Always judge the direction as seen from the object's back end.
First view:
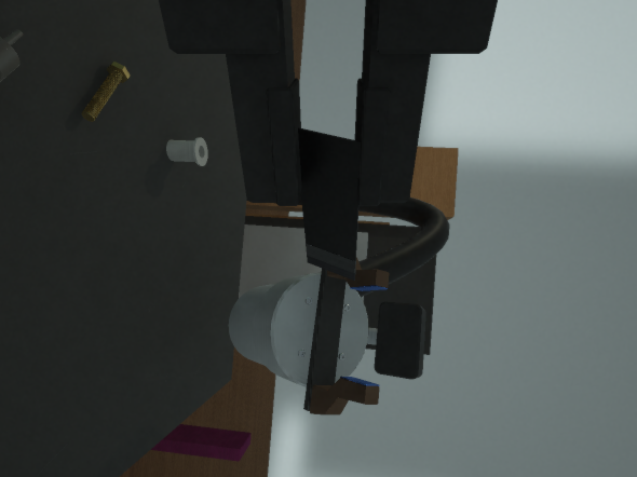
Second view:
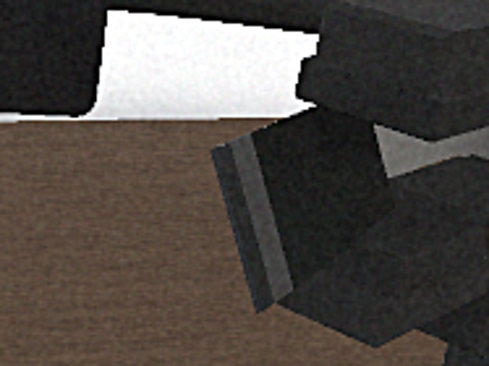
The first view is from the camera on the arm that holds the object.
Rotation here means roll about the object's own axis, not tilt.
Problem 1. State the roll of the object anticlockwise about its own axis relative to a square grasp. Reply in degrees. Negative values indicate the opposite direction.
-29
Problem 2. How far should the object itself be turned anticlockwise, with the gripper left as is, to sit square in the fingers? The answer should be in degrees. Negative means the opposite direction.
29
